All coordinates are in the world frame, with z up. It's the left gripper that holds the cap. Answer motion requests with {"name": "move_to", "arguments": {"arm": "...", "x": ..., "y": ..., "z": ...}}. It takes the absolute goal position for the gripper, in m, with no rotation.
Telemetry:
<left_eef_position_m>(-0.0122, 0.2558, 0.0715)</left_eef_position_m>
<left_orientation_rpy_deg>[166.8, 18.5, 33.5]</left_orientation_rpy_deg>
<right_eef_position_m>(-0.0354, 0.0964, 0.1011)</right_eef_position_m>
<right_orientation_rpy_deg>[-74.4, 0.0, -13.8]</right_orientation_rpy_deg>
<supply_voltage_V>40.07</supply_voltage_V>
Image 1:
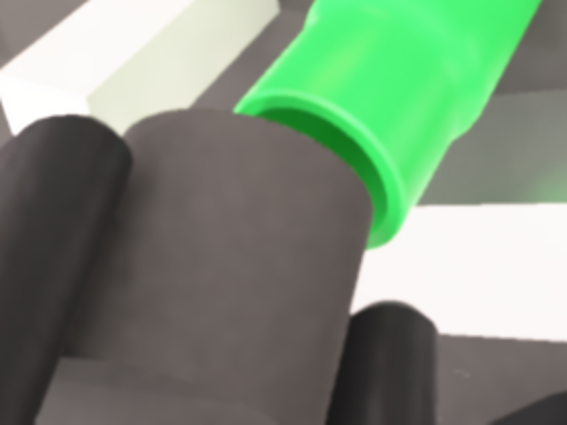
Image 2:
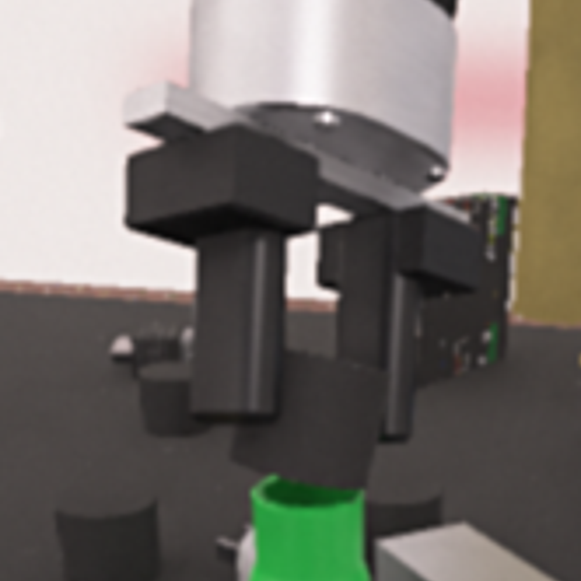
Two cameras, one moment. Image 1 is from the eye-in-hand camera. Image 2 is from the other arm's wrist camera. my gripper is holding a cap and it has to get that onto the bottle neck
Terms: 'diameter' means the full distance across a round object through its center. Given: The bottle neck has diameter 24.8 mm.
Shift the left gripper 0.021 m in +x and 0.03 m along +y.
{"name": "move_to", "arguments": {"arm": "left", "x": 0.0088, "y": 0.2858, "z": 0.0715}}

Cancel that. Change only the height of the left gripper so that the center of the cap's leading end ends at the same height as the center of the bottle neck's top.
{"name": "move_to", "arguments": {"arm": "left", "x": -0.0122, "y": 0.2558, "z": 0.0655}}
